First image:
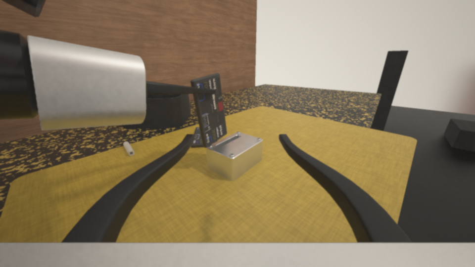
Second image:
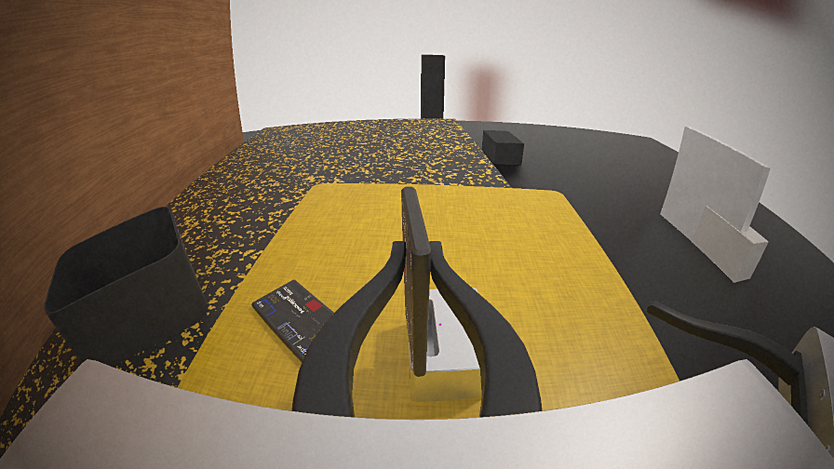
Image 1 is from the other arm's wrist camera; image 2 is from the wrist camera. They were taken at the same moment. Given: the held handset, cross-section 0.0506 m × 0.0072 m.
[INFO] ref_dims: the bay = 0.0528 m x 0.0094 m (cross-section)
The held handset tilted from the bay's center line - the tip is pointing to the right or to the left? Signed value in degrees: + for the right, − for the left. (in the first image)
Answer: 5

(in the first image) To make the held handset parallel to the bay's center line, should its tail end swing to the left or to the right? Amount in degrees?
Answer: 5 degrees right

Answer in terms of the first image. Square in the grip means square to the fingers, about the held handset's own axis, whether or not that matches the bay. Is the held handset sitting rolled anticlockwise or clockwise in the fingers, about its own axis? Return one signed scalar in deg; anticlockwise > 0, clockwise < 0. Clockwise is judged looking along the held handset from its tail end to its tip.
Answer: 7

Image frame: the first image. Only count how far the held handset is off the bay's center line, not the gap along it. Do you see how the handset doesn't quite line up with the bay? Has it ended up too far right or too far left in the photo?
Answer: It's ended up too far left.

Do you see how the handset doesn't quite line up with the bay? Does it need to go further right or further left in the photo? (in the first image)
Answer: It needs to go further right.

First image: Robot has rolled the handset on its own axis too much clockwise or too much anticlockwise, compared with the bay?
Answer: anticlockwise

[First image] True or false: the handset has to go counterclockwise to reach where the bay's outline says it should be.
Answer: False.

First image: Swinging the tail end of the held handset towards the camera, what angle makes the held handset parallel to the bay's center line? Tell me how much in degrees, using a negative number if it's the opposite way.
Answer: -4

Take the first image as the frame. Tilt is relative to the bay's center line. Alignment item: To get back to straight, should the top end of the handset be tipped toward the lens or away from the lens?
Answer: The top end should be tipped 4° away from the lens.

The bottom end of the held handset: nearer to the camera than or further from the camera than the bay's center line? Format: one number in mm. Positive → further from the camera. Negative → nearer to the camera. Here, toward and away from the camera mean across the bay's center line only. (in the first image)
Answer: -5.8
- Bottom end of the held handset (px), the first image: [216, 140]
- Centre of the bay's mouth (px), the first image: [229, 140]
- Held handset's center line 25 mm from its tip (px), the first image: [213, 125]
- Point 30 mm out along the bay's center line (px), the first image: [228, 122]
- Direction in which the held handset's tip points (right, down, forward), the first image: [0.09, 0.89, 0.44]
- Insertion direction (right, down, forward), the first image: [0.02, 0.93, 0.37]
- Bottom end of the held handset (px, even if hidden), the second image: [415, 342]
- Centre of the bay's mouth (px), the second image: [428, 325]
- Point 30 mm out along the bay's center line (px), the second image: [430, 292]
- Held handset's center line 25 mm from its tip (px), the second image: [414, 317]
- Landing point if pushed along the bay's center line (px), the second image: [415, 346]
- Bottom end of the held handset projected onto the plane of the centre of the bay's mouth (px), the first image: [216, 142]

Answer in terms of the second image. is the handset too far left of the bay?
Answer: yes

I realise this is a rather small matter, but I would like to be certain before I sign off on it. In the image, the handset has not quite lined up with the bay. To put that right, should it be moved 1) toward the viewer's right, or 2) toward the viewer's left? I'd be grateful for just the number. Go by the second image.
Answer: 1
